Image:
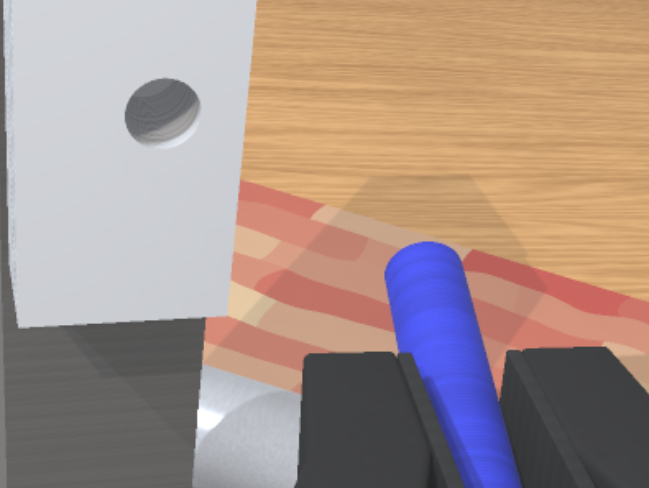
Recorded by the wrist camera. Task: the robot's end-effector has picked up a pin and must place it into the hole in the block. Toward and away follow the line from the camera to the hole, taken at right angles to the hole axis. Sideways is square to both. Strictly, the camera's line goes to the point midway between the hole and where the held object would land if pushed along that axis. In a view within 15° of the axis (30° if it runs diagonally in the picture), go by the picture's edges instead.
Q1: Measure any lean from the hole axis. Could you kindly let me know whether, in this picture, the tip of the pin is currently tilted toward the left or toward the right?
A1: The tip is tilted toward the right.
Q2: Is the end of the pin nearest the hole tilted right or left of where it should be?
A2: right
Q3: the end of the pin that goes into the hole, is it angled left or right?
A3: right
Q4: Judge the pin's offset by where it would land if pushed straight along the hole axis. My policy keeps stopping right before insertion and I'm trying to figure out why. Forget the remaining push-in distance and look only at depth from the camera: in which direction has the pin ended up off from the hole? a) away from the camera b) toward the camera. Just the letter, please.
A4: a
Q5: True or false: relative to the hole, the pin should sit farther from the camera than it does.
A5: False
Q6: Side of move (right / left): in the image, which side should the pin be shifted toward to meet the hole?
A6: Left
